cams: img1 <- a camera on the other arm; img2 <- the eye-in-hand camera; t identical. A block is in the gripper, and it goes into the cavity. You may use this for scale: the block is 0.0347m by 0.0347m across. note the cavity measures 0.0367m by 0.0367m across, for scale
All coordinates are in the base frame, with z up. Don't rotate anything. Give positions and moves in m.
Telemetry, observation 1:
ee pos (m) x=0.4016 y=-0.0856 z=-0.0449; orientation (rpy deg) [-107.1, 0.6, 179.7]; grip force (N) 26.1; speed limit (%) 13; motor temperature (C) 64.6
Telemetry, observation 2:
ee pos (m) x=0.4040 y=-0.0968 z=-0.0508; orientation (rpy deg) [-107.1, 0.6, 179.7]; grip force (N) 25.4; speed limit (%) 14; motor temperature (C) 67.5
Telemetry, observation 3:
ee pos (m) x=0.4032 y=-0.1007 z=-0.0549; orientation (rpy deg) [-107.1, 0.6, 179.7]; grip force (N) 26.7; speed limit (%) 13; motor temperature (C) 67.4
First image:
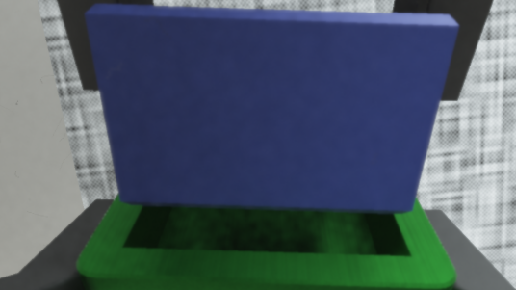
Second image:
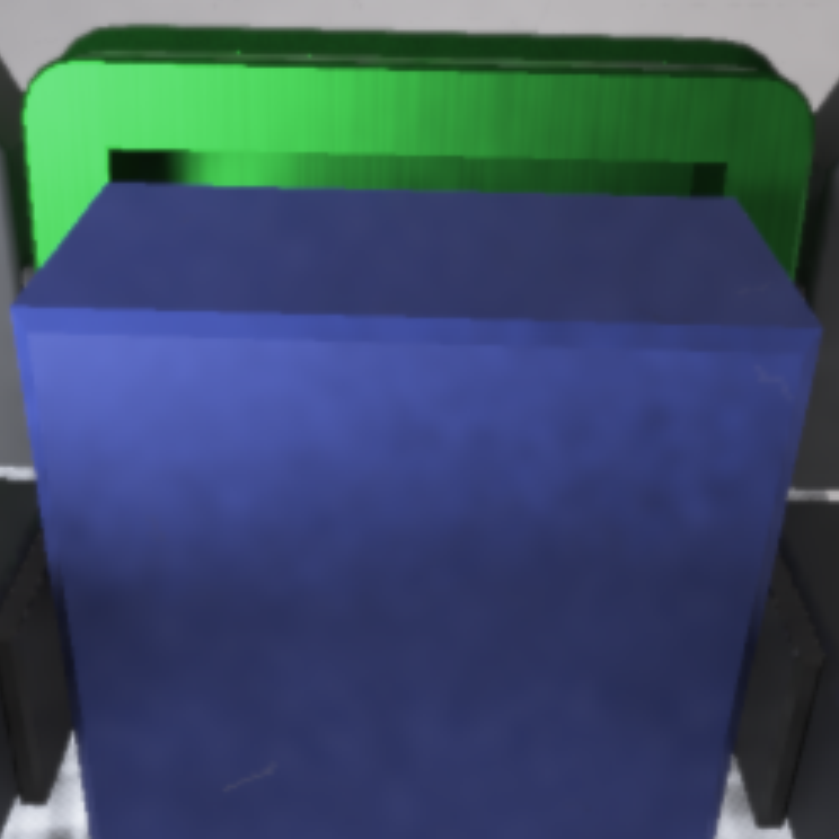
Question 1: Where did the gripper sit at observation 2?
x=0.4040 y=-0.0968 z=-0.0508
